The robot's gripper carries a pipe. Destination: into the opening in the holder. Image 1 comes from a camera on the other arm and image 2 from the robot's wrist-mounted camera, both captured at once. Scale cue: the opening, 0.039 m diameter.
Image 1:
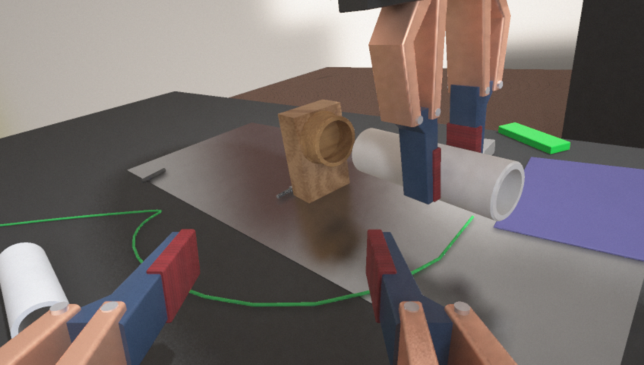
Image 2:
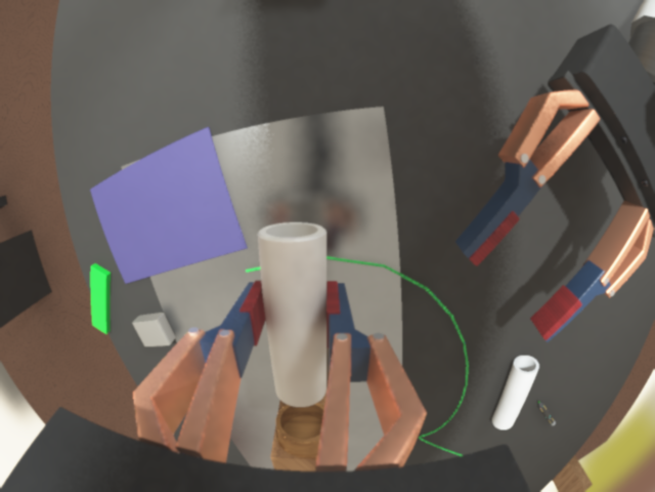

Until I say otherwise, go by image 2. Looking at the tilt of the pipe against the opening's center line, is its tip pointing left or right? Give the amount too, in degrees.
0 deg
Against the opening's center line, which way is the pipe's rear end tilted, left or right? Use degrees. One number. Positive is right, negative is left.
0
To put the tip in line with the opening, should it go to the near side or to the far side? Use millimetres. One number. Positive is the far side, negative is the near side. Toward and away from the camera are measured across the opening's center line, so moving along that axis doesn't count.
+1.0
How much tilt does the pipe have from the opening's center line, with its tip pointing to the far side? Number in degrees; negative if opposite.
0
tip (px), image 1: (368, 150)
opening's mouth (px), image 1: (336, 141)
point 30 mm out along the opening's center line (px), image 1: (358, 148)
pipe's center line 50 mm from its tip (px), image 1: (417, 165)
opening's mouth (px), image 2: (304, 420)
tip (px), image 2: (300, 388)
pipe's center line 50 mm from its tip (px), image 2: (296, 333)
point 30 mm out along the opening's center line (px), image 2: (302, 397)
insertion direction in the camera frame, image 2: [0.00, 0.95, 0.31]
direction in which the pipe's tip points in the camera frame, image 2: [0.00, 0.95, 0.31]
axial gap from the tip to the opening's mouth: 41.6 mm
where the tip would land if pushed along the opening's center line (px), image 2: (303, 421)
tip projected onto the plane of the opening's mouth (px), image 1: (336, 140)
